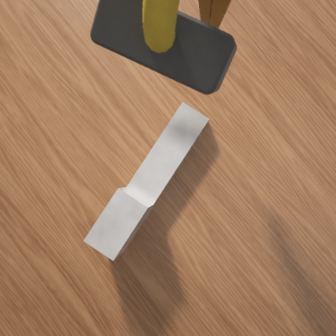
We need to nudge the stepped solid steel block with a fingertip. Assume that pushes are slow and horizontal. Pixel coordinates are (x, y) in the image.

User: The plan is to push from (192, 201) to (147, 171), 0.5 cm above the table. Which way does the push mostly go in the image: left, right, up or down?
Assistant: left

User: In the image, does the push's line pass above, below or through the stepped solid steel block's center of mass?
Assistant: Above it

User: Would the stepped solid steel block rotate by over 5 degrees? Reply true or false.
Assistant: true
